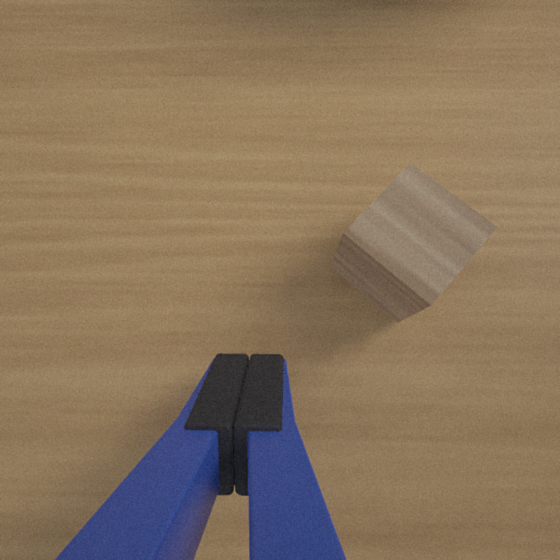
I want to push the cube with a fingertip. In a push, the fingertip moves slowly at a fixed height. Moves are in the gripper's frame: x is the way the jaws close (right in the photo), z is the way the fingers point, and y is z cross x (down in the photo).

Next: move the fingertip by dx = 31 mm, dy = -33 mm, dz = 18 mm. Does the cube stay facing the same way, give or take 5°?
No

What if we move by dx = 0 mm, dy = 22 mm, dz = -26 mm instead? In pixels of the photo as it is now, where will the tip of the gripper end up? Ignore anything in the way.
[239, 530]

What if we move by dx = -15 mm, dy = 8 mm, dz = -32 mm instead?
[160, 494]
